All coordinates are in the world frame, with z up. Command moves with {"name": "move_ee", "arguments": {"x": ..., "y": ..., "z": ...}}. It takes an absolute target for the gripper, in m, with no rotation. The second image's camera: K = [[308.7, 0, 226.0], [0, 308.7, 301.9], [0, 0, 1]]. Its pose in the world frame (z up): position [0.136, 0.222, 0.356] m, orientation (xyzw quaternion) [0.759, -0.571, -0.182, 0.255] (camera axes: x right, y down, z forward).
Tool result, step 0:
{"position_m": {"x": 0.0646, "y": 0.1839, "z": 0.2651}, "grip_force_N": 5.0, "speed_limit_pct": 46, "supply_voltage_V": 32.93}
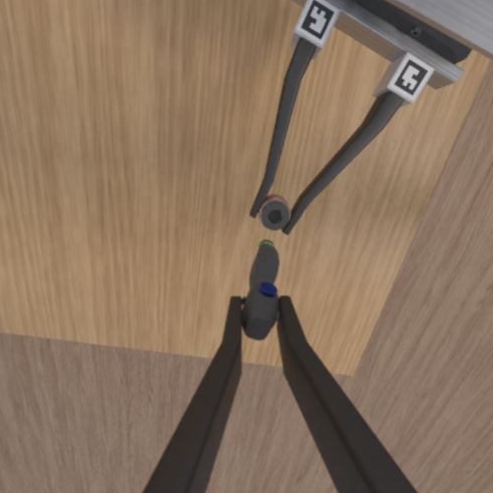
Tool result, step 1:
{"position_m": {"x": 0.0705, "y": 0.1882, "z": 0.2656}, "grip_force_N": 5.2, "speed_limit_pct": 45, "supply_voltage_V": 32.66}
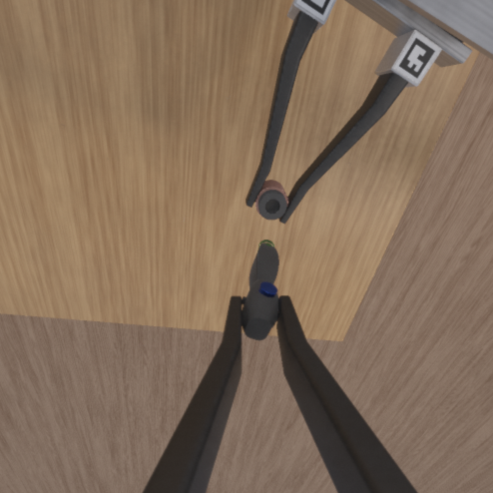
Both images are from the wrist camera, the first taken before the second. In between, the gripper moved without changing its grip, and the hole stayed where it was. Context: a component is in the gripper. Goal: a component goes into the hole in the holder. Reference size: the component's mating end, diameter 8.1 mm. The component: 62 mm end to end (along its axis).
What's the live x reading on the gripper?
0.0705 m

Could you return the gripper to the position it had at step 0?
{"name": "move_ee", "arguments": {"x": 0.0646, "y": 0.1839, "z": 0.2651}}
